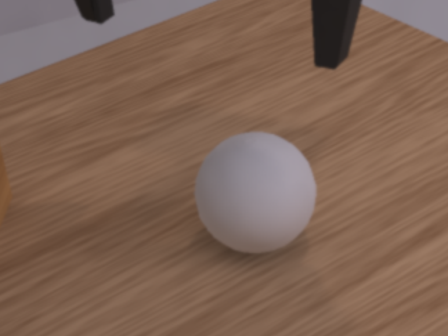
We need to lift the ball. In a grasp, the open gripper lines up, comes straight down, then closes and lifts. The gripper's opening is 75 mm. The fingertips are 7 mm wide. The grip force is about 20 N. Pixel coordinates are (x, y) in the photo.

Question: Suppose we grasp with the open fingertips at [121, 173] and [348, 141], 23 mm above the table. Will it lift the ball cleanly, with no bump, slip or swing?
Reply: No
